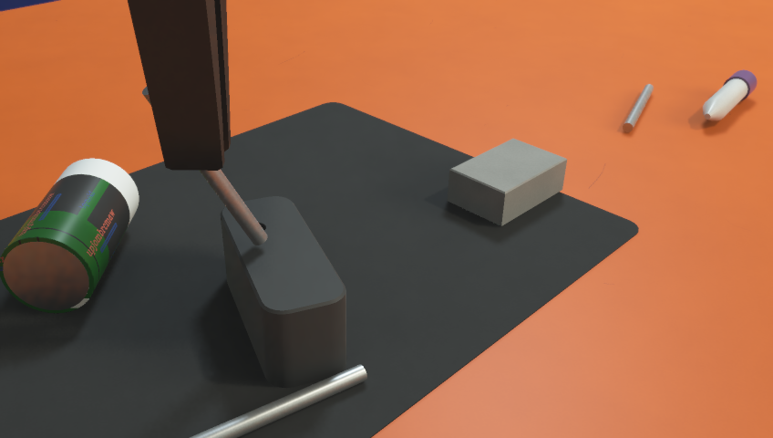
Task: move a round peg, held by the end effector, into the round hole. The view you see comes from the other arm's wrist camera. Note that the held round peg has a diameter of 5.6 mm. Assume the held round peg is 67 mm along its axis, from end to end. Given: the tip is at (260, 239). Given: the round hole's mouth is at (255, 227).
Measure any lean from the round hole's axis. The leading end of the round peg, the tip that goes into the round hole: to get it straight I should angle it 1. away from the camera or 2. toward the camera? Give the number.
2
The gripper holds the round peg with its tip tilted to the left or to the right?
The tip is tilted to the right.
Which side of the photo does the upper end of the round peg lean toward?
The left.
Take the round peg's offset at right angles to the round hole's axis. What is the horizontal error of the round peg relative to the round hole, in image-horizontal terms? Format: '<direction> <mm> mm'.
right 1.4 mm
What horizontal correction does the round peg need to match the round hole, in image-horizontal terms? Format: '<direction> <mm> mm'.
left 1.4 mm
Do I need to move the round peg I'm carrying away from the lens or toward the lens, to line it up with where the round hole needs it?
I need to move it away from the lens.
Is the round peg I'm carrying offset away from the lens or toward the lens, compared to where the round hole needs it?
It's offset toward the lens.
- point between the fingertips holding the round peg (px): (199, 158)
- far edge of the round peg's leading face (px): (259, 234)
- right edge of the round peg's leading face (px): (267, 236)
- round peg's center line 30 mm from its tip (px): (216, 178)
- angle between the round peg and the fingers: 26°
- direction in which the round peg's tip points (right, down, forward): [0.36, 0.66, 0.66]
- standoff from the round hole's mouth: 3.0 mm
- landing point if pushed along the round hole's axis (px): (260, 246)
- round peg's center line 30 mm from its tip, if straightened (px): (254, 160)
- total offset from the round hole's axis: 12.6 mm
